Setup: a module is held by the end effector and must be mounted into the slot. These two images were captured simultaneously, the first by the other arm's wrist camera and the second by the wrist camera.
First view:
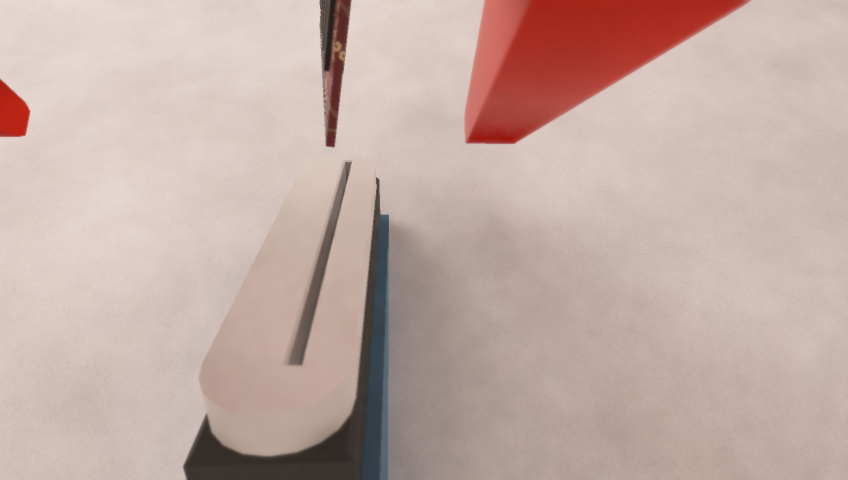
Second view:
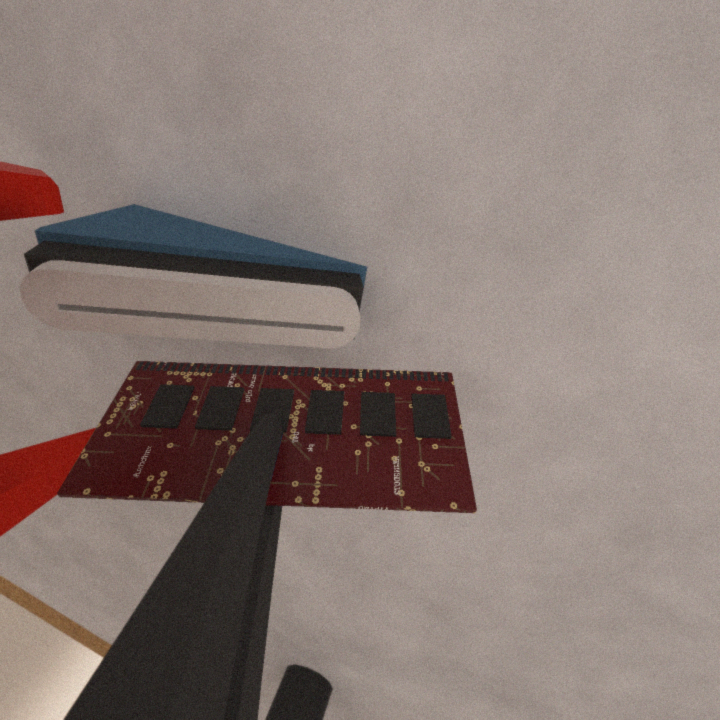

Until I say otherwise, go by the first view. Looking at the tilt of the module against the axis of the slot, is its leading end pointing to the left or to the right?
left

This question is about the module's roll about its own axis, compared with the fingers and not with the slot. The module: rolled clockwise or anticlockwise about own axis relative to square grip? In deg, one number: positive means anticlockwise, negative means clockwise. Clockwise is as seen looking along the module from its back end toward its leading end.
-1.1

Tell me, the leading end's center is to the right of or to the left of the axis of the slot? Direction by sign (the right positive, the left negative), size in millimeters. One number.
1.4

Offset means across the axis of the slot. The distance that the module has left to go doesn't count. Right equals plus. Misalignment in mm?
1.4 mm

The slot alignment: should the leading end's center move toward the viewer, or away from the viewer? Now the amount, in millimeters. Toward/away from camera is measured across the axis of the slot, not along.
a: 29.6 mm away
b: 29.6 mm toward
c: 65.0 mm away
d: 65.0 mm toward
b

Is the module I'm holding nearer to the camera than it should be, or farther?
It's farther than it should be.

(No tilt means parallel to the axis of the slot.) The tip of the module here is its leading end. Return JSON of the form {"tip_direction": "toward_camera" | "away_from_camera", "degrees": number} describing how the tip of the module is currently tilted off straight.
{"tip_direction": "away_from_camera", "degrees": 8.2}

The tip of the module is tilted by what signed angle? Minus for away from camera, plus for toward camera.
-8.2°

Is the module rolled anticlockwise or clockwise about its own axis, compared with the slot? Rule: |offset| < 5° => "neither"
anticlockwise

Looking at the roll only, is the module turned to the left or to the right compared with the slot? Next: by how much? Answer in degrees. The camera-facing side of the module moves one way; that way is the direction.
8.2° right
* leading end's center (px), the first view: (324, 69)
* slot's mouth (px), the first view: (331, 225)
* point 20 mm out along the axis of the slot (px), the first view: (324, 138)
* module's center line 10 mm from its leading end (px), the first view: (328, 27)
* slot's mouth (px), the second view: (209, 319)
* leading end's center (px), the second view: (294, 367)
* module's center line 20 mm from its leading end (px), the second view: (283, 421)
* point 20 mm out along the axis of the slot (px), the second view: (197, 351)
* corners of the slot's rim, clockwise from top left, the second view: (63, 305), (338, 327), (338, 332), (64, 310)
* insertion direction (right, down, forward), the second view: [-0.12, -0.57, 0.81]
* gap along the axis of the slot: 29.6 mm
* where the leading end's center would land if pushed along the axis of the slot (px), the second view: (295, 319)
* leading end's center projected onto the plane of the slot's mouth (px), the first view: (333, 180)

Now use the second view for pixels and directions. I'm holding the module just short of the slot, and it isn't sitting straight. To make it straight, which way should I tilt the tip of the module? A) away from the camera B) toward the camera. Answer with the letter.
A

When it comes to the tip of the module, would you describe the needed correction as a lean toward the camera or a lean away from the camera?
Away
